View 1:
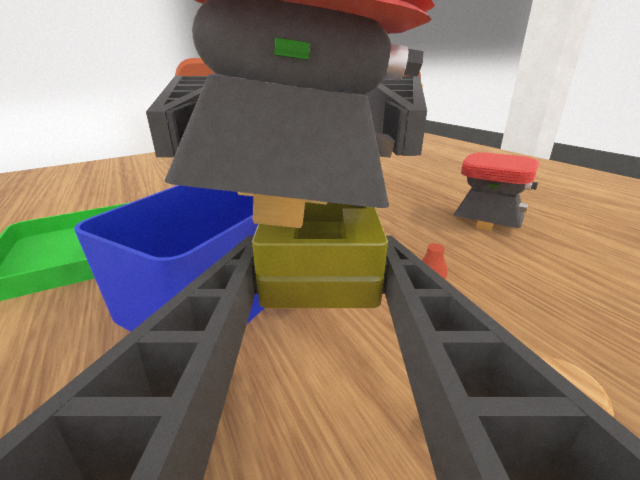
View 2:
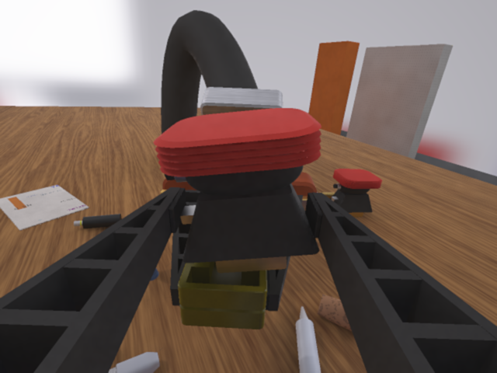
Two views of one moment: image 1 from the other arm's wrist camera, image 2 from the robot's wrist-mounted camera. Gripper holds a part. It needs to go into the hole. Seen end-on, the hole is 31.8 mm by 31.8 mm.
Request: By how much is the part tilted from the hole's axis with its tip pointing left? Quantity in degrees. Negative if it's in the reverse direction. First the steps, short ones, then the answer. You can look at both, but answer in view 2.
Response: Tip at (251, 249)
50 mm back along its center line: (241, 151)
If it were straight, that would be at (257, 150)
The difference has a component of 15.9 px left
At about 2.45 px/mm, that's 15.9 / 2.45 = 6.5 mm
Its tail end leans asin(6.5 / 50) = 7° that way, so its tip points right
Final answer: -7
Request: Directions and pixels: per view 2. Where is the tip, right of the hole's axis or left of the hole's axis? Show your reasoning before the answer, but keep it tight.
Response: Tip at (251, 249), hole at (226, 260)
Gap along the axis ≈ 4.4 mm
Pushed straight in, it lands at (251, 257)
Its miss has a component of 24.7 px right
Scale that way ≈ 2.05 px/mm
Offset = 24.7 / 2.05 = 12.0 mm
Final answer: Right
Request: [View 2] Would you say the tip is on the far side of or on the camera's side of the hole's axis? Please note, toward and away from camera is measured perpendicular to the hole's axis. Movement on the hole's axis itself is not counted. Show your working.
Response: View 2: tip at (251, 249), hole at (226, 260)
View 1: tip at (281, 206), hole at (320, 215)
Let g be the gap along the axis, d the offset away from view 2's camera, and s the offset to the right in view 2
s ≈ 12.1 mm
In view 2 it looks 4.5 mm out along the axis: 0.77 g + 0.63 d - 0.04 s = 4.5
In view 1 it looks 2.8 mm out along the axis: 0.91 g - 0.41 d - 0.02 s = 2.8
Solving: g = 4.5 mm, d = 2.5 mm
Final answer: Far side
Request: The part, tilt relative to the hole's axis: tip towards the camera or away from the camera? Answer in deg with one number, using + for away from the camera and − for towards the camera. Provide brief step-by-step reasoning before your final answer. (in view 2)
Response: Tip at (251, 249)
50 mm back along its center line: (241, 151)
If it were straight, that would be at (257, 150)
The difference has a component of 0.8 px towards the camera
At about 0.68 px/mm, that's 0.8 / 0.68 = 1.2 mm
Its tail end leans asin(1.2 / 50) = 1° that way, so its tip points away from the camera
Final answer: 1
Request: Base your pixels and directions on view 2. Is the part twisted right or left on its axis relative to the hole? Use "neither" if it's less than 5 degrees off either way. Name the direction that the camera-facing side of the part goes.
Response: neither
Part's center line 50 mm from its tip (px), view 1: (297, 16)
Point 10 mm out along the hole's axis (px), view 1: (320, 186)
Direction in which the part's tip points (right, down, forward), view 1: [-0.13, 0.89, 0.45]
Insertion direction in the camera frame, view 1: [0.00, 0.88, 0.48]
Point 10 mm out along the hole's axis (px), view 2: (226, 242)
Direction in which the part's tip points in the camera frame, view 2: [0.09, 0.90, 0.42]
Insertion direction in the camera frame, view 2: [-0.04, 0.92, 0.40]
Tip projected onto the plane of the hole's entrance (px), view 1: (282, 219)
